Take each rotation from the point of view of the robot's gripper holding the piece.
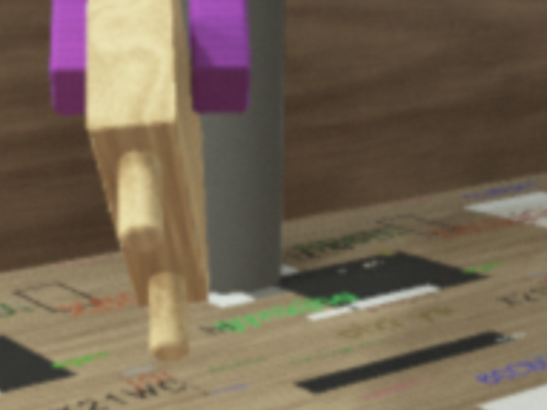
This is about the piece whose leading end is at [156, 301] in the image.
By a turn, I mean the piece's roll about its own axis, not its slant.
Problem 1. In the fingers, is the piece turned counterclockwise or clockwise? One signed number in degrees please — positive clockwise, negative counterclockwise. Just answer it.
7.6
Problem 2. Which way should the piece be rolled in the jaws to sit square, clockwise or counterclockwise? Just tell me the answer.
Counterclockwise
